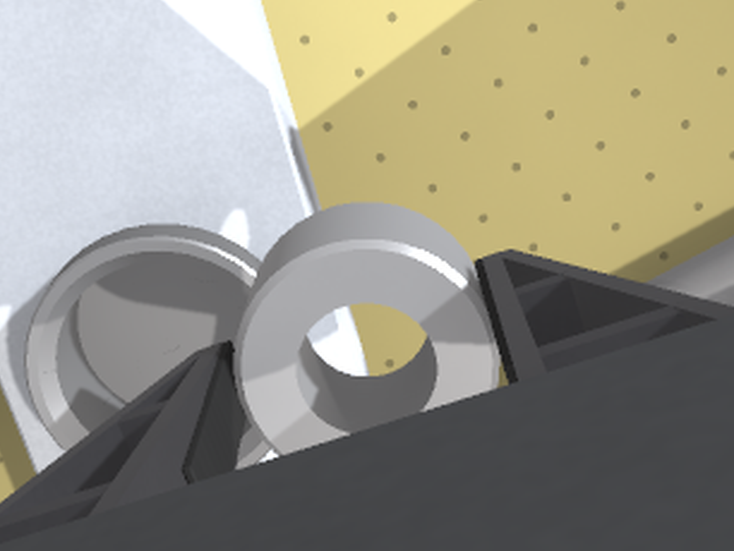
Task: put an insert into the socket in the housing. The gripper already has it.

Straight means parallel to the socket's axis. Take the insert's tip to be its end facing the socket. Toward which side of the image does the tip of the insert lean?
Right

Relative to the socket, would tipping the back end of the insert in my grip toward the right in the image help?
Yes

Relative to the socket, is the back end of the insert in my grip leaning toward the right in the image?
No

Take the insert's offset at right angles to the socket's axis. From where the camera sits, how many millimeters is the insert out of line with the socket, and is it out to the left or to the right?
24.9 mm, to the right

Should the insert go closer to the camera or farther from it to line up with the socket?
Farther
